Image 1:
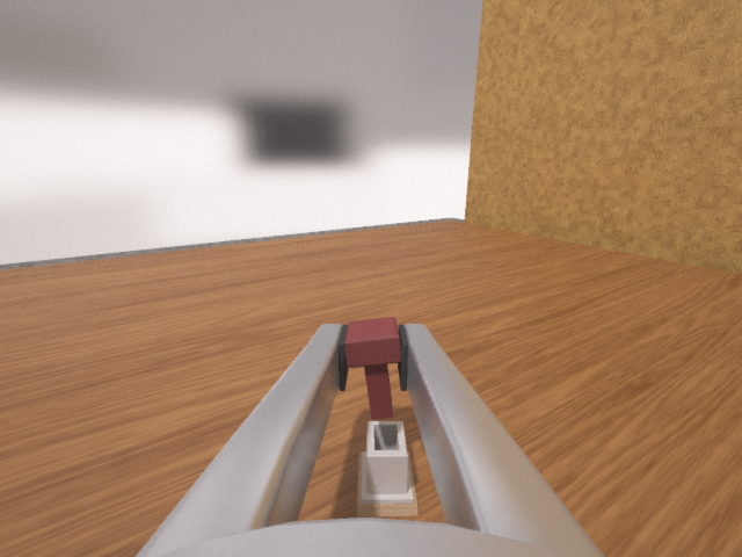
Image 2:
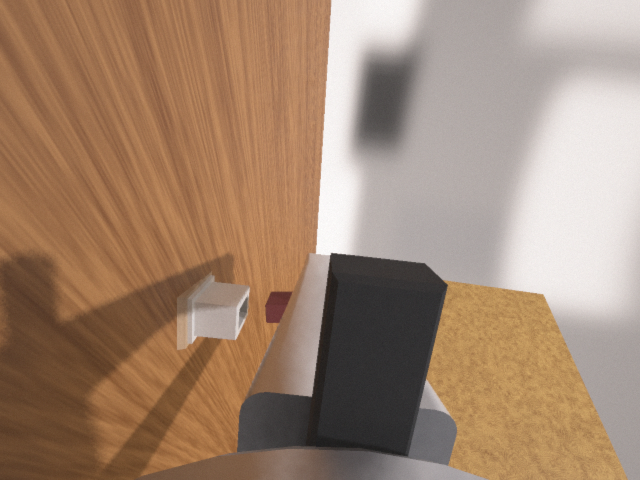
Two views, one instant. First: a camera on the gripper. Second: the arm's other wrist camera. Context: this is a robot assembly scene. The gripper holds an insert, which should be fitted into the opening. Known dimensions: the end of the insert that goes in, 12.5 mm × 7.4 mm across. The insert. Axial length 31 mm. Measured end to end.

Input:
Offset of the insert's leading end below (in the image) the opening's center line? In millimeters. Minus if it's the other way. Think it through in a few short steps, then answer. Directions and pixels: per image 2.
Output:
Leading end at [268, 306], opening at [243, 311]
Gap along the axis ≈ 9.1 mm
Pushed straight in, it lands at [245, 304]
Its miss has a component of 7.4 px toward the top of the picture
Scale that way ≈ 2.61 px/mm
Offset = 7.4 / 2.61 = 2.8 mm
Answer: -2.8
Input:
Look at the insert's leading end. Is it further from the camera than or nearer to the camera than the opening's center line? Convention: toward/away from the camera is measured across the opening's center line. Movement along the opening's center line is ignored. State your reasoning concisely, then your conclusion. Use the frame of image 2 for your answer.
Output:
Image 2: leading end at [268, 306], opening at [243, 311]
Image 1: leading end at [382, 408], opening at [386, 436]
Let g be the gap along the axis, d the offset away from image 2's camera, and s the offset downward in image 2
s ≈ -2.8 mm
In image 2 it looks 9.4 mm out along the axis: 0.98 g + 0.19 d = 9.4
In image 1 it looks -1.6 mm across the axis (right is positive): 0.43 d + 0.9 s = -1.6
Solving: g = 9.2 mm, d = 2.1 mm
Answer: Further
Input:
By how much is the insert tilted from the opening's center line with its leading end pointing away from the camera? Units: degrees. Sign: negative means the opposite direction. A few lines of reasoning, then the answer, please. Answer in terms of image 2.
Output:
If it were straight, the insert would be seen about 83° from end-on
It's seen about 79° from end-on
Its rear end leans 83 - 79 = 4° nearer to the camera, so its leading end points further from the camera
Answer: 4
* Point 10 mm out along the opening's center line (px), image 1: [386, 411]
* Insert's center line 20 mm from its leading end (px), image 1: [375, 357]
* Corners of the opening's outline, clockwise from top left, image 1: [373, 424], [396, 424], [399, 450], [374, 450]
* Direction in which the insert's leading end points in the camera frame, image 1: [0.12, 0.96, 0.24]
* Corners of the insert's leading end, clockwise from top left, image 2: [270, 291], [271, 307], [265, 322], [264, 304]
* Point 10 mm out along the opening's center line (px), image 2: [269, 313]
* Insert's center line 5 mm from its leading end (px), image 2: [280, 306]
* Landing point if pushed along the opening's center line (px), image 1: [381, 430]
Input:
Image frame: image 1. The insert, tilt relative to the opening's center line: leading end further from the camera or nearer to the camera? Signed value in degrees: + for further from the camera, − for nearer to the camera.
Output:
1
